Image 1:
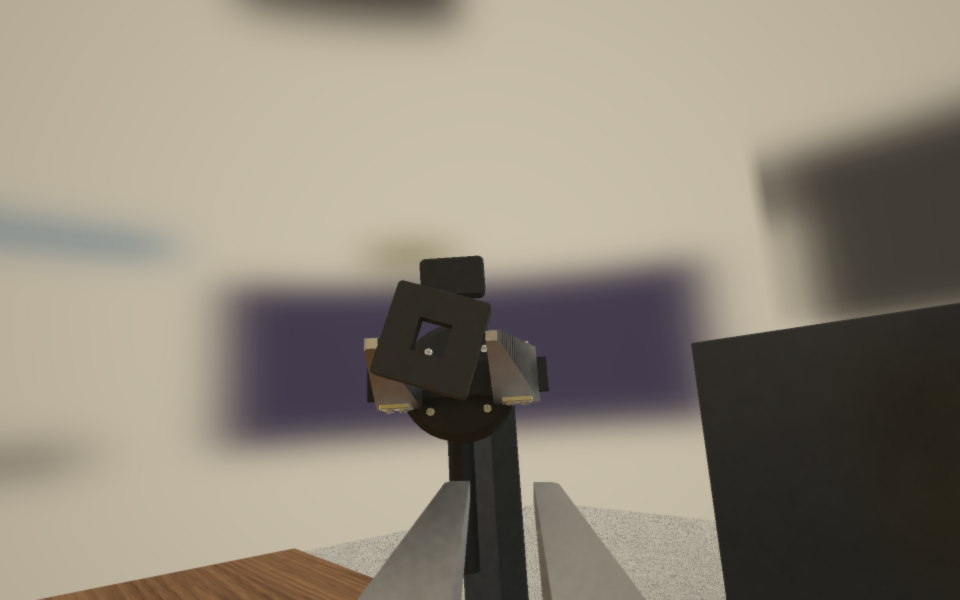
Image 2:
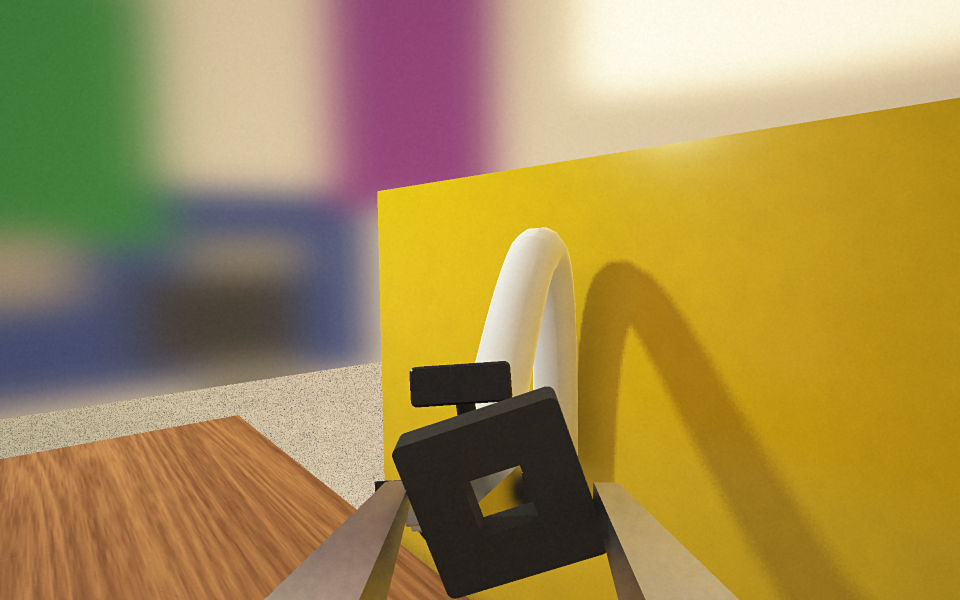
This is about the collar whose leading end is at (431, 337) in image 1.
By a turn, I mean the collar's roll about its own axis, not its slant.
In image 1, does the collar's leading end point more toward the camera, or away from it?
toward
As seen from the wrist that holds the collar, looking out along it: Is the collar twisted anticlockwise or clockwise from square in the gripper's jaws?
anticlockwise
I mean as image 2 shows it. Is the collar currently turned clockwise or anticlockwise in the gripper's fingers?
anticlockwise
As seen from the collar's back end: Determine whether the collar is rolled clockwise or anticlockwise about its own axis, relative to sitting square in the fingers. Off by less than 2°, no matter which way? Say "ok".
anticlockwise
